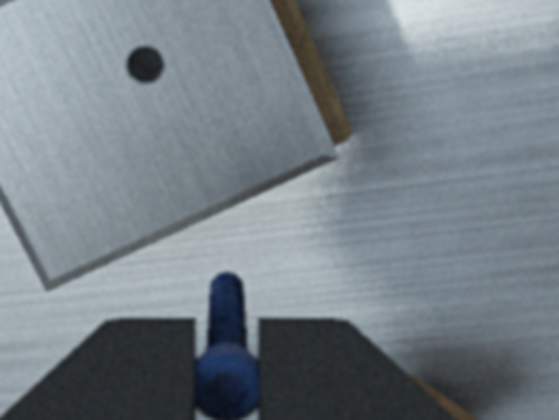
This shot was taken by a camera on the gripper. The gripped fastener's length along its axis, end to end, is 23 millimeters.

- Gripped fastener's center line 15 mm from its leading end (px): (226, 347)
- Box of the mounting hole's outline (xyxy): [126, 46, 163, 83]
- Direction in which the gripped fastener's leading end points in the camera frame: [0.00, -0.25, 0.97]
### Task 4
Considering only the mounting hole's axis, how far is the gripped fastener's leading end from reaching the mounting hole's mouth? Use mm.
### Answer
Hard to tell from nearly end-on: roughly 41 to 55 mm. A look from the side would settle it.
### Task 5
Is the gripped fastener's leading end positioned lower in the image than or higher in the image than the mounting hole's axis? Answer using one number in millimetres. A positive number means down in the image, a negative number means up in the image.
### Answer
14
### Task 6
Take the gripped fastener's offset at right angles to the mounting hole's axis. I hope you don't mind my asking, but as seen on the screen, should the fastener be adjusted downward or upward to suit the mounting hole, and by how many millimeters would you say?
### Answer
Upward, 14 mm
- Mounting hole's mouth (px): (145, 65)
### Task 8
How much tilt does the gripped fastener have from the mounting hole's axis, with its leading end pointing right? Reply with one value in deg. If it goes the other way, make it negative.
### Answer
1
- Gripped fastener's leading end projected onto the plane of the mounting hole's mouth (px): (220, 186)
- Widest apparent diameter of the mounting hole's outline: 37 px
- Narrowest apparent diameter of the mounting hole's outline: 36 px
